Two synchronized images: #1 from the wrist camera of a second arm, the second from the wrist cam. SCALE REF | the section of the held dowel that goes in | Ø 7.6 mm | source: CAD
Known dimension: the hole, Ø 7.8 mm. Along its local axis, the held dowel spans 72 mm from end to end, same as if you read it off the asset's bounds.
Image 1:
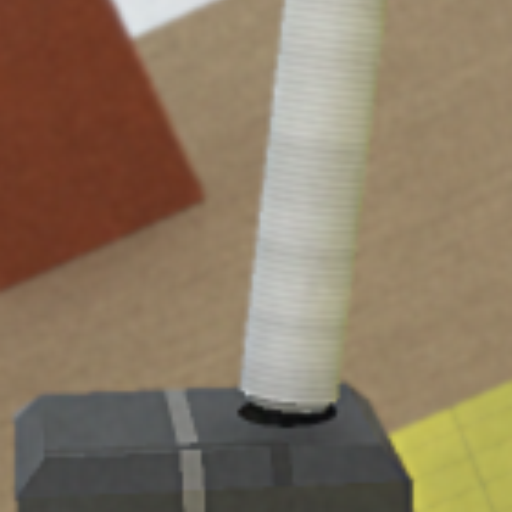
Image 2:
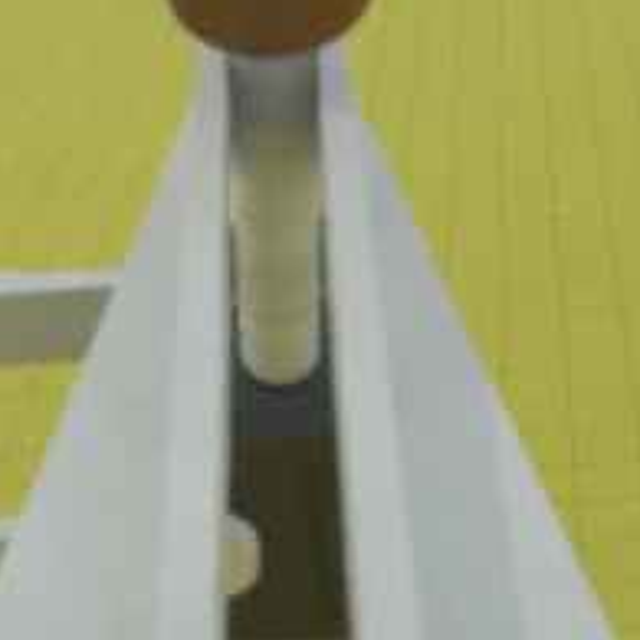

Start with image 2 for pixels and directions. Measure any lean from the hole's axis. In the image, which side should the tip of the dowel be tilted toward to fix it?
Right
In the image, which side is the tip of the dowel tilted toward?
Left
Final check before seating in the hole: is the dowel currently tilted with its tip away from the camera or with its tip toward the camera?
It is tilted with its tip 8.3° away from the camera.
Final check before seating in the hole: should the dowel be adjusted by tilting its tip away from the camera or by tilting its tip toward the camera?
It should be adjusted by tilting its tip 8.3° toward the camera.
